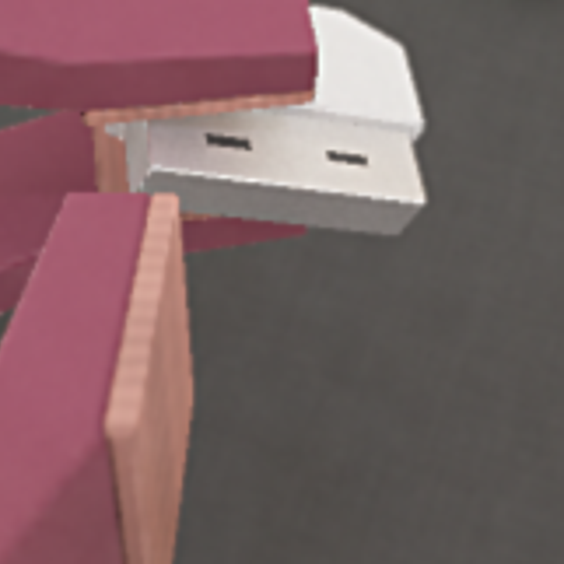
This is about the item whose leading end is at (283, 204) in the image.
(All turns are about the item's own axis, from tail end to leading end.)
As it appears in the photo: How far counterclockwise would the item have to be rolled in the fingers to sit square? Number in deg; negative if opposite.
22
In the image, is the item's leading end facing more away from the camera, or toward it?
toward
